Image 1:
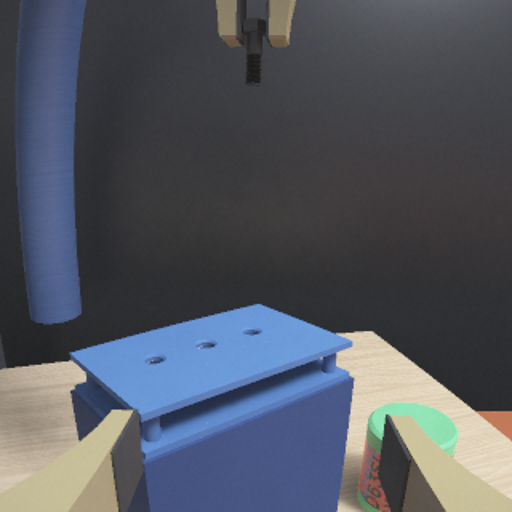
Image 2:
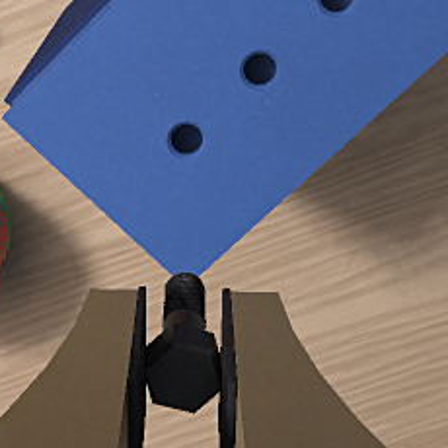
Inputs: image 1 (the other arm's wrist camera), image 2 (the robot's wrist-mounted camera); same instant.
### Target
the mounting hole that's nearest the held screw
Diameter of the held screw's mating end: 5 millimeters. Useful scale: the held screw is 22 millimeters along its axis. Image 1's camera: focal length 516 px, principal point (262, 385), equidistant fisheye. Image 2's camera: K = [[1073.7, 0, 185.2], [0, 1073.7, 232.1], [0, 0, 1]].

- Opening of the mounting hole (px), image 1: (251, 330)
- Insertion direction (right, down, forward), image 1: [-0.02, 0.89, 0.45]
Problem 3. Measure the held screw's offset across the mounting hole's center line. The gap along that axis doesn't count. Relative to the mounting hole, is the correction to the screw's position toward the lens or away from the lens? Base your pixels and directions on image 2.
Away from the lens
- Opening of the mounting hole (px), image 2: (186, 140)
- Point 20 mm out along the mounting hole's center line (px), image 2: (186, 172)
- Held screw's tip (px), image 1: (253, 84)
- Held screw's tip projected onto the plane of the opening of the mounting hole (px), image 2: (188, 110)
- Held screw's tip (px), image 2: (184, 289)
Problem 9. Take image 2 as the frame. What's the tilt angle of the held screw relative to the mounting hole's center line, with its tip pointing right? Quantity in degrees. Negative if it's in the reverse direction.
0.0
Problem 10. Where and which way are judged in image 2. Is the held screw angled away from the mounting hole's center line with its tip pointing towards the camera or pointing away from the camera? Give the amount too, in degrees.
1.0° towards
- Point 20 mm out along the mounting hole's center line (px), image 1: (252, 277)
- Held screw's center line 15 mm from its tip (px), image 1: (254, 40)
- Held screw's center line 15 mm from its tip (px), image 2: (183, 349)
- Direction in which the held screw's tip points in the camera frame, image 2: [0.01, -0.38, 0.93]
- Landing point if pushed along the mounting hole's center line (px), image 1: (248, 337)
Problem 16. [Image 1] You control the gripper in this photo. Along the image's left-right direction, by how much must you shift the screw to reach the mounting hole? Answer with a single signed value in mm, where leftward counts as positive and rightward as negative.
-1 mm
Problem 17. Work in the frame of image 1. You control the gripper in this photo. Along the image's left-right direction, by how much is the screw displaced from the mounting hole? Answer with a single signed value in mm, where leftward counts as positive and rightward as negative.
+1 mm
